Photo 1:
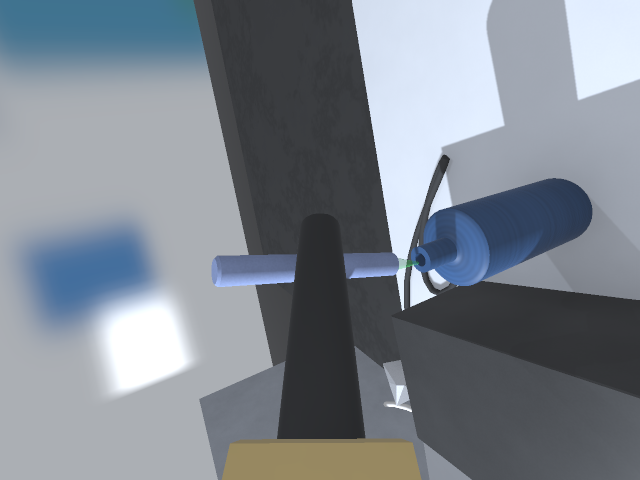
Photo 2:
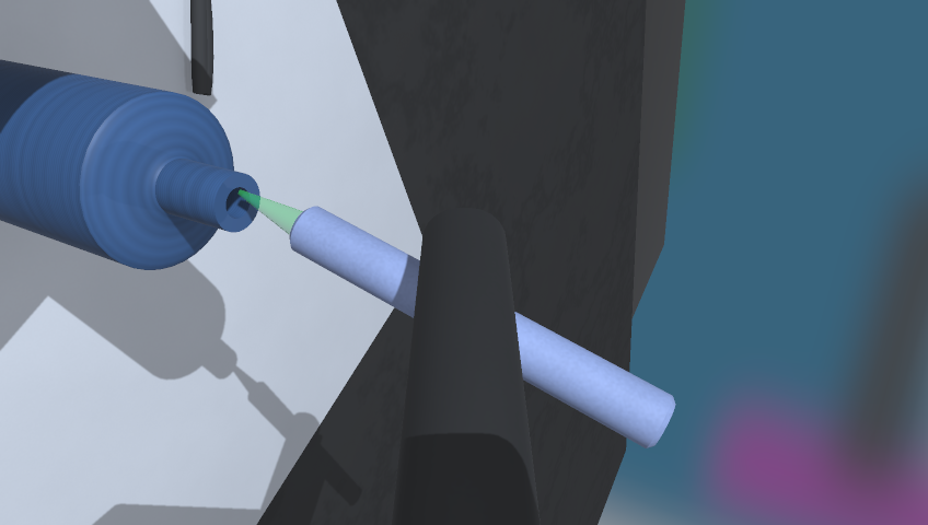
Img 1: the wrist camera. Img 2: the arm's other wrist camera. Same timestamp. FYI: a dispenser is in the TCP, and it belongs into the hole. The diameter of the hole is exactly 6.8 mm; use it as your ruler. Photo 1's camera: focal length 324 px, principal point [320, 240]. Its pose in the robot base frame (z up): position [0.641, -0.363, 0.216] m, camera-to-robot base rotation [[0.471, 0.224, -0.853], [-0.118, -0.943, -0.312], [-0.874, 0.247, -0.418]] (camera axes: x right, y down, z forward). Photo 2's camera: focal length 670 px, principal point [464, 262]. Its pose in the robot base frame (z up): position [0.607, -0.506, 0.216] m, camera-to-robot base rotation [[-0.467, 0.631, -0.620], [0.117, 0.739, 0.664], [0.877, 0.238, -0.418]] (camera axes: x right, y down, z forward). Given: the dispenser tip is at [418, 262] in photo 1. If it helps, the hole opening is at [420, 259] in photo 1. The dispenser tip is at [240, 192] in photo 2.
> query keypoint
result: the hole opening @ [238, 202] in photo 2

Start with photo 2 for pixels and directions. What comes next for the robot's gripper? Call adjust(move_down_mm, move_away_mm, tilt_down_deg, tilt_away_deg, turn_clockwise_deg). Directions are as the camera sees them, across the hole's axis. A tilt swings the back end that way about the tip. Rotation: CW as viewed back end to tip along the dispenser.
adjust(2.3, 0.6, -12, -10, 0)
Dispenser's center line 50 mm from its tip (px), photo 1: [331, 266]
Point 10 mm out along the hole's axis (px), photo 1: [404, 265]
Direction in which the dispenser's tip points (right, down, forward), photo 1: [0.86, 0.01, 0.52]
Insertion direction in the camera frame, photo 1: [0.87, -0.25, 0.42]
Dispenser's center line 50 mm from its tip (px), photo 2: [440, 302]
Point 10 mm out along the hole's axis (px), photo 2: [273, 212]
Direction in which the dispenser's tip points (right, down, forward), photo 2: [-0.86, -0.45, 0.25]
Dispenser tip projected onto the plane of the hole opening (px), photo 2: [239, 192]
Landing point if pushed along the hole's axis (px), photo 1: [418, 262]
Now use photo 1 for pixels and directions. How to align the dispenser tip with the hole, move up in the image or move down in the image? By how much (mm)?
Up, 1 mm
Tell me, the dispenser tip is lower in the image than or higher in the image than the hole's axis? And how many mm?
Lower, 1 mm
